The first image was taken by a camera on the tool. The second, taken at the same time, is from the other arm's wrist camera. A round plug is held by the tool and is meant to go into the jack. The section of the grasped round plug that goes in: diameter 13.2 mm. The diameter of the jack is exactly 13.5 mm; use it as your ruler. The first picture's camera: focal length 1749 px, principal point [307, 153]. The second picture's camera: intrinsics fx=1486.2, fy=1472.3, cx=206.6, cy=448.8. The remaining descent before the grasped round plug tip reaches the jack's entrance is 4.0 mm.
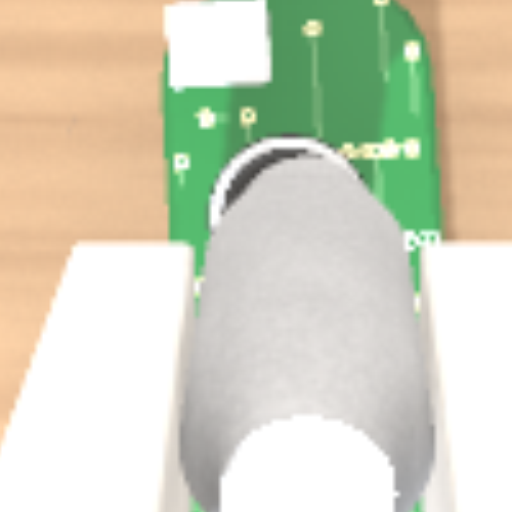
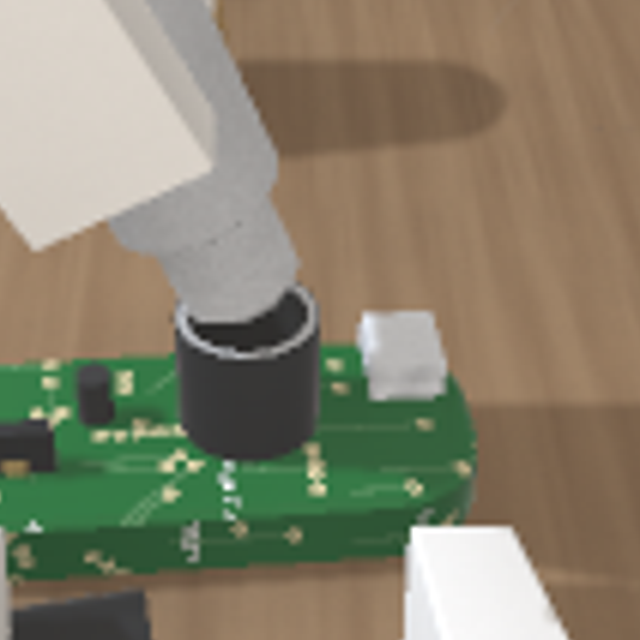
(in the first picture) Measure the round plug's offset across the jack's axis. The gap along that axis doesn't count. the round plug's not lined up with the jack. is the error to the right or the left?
to the right
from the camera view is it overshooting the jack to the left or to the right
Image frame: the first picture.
to the right
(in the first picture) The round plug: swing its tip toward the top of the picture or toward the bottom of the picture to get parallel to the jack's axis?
Down
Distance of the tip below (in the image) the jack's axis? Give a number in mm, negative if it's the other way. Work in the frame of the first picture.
0
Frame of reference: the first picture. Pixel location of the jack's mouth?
[289, 215]
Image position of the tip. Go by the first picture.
[307, 214]
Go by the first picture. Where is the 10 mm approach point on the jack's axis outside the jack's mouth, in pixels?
[286, 214]
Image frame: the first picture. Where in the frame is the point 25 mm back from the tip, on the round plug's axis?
[307, 321]
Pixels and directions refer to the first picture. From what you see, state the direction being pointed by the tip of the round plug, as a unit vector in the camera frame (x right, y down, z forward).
[0.00, -0.32, 0.95]
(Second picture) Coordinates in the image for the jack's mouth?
[247, 314]
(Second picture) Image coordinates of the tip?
[247, 294]
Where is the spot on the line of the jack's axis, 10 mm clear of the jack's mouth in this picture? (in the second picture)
[245, 238]
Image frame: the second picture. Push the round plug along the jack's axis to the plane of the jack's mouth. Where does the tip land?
[247, 323]
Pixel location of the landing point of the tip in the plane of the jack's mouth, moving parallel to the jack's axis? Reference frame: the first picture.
[307, 215]
